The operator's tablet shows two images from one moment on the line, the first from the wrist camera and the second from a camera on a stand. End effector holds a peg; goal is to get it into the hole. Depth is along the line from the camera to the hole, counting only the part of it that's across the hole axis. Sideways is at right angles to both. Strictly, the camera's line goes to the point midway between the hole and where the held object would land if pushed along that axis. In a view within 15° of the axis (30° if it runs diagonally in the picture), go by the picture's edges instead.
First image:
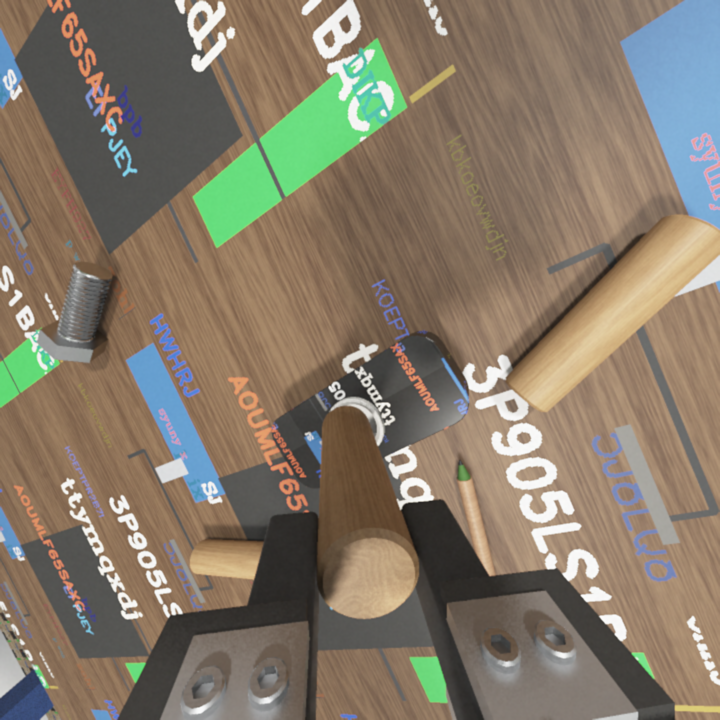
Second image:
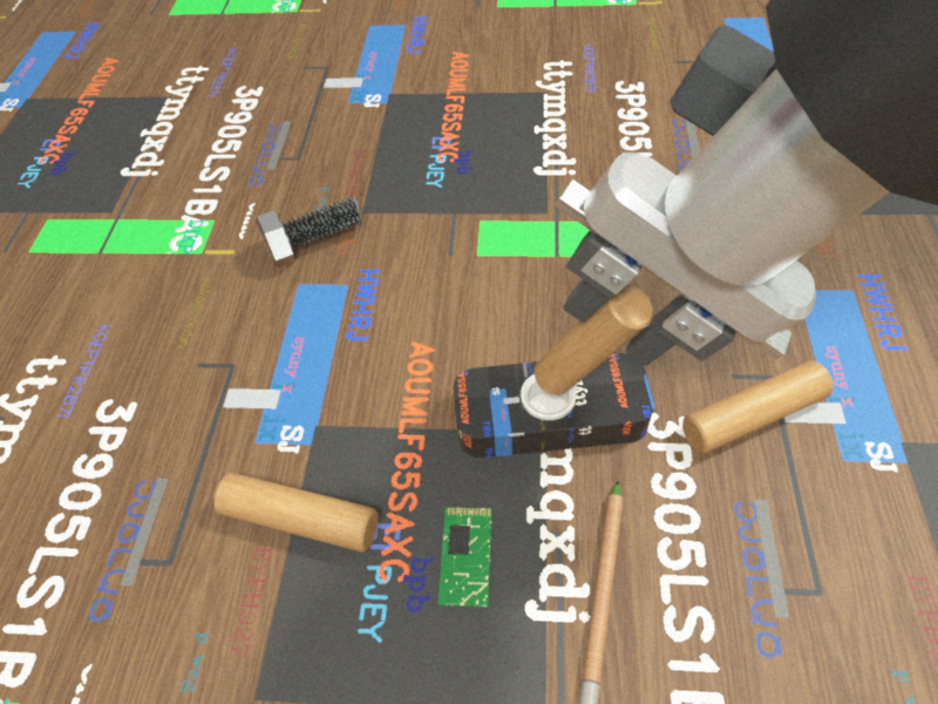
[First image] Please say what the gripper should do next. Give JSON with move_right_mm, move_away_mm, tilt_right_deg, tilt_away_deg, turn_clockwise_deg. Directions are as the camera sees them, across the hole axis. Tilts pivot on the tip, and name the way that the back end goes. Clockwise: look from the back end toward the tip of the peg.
{"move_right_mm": 2.9, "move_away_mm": 3.1, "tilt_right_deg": -18, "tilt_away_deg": 17, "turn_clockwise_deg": 0}

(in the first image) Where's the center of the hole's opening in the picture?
[354, 427]

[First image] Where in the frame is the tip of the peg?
[346, 427]

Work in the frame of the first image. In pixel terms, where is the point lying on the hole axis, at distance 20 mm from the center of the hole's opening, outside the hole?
[337, 446]

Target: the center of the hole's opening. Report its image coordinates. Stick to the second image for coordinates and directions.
[548, 393]

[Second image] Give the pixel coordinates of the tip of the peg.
[552, 376]

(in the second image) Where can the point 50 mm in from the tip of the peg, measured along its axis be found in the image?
[598, 335]

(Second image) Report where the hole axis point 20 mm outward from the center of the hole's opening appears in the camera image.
[549, 371]

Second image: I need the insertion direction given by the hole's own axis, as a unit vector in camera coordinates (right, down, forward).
[0.06, 0.59, 0.80]

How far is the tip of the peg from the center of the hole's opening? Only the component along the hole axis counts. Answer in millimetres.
10 mm

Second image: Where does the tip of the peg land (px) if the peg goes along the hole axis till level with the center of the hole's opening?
[551, 387]

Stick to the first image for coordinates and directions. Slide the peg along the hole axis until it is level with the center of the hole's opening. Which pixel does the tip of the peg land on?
[353, 419]

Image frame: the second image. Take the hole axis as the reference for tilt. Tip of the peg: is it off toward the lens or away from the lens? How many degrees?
Away from the lens, 8.8°

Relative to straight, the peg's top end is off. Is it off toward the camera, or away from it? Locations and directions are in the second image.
toward

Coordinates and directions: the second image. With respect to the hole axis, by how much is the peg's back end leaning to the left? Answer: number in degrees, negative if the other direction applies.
-23.3

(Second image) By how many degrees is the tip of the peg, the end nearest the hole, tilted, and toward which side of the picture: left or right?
23.3° to the left
